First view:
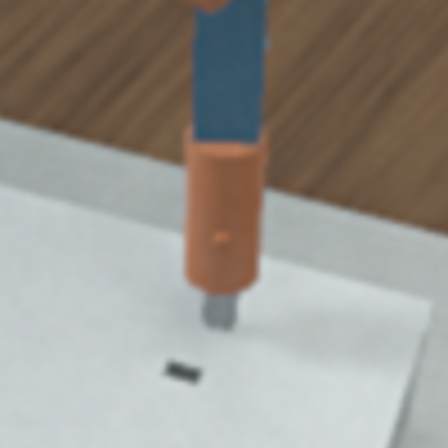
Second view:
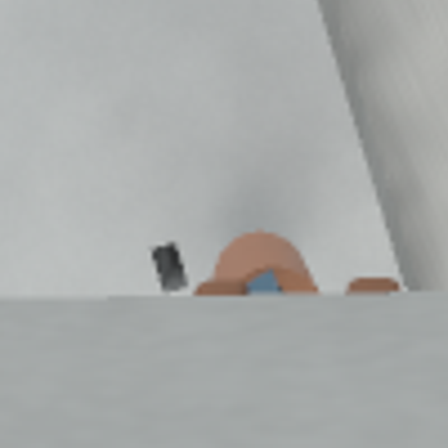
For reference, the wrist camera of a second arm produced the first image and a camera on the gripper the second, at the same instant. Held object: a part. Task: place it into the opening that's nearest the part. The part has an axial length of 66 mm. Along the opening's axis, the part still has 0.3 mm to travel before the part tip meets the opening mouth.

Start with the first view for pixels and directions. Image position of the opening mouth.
(182, 372)

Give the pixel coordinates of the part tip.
(219, 326)

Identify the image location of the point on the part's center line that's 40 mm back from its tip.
(229, 59)

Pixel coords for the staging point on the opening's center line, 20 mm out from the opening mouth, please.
(192, 265)

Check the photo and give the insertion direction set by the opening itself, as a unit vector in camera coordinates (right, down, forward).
[0.02, 0.65, 0.76]

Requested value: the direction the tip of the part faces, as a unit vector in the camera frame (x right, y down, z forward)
[0.05, 0.77, 0.64]

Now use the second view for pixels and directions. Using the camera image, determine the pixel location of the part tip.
(256, 266)

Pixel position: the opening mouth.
(169, 268)

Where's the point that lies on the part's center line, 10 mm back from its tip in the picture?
(261, 283)

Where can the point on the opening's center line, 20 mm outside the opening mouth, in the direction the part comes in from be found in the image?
(145, 333)

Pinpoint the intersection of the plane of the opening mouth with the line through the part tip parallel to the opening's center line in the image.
(256, 265)

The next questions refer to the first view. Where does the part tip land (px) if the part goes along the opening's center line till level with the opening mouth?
(219, 328)

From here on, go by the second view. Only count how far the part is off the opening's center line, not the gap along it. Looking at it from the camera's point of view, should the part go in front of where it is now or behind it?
behind

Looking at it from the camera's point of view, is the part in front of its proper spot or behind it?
front

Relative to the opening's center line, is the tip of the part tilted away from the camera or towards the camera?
Away

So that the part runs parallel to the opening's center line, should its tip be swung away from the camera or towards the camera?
Towards

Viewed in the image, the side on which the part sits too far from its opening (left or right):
Right

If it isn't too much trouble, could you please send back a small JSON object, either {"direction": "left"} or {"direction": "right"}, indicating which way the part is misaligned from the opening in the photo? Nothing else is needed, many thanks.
{"direction": "right"}

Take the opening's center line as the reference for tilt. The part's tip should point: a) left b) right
b

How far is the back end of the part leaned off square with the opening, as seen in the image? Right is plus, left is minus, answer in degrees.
4°

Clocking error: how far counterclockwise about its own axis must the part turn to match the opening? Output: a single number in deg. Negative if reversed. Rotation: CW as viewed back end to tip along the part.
-13

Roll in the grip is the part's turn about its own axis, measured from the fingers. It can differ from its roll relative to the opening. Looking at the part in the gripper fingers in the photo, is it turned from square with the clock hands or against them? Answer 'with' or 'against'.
against

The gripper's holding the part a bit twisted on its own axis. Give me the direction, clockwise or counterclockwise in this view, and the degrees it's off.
Counterclockwise, 30°
